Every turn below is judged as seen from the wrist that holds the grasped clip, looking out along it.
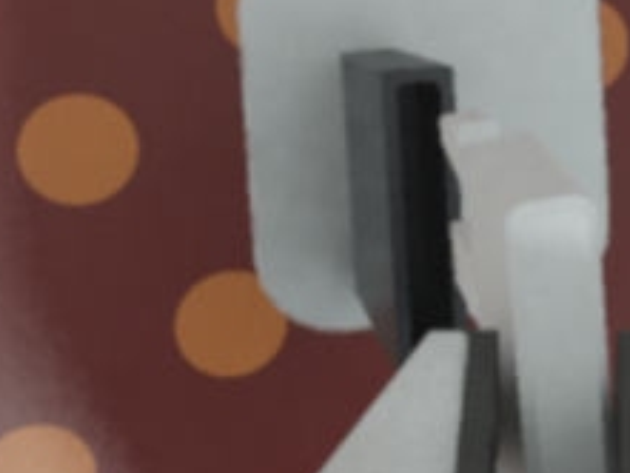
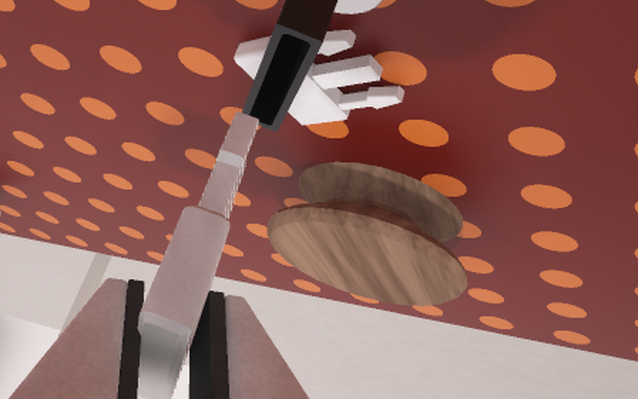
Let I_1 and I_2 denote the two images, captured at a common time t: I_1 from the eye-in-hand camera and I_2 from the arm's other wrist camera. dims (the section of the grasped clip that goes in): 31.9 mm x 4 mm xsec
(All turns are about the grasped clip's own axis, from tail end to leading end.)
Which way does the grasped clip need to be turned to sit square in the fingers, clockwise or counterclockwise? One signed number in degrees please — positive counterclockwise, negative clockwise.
-6

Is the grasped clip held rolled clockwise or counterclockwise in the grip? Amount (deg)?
counterclockwise, 6°

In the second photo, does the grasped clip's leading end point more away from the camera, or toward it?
away
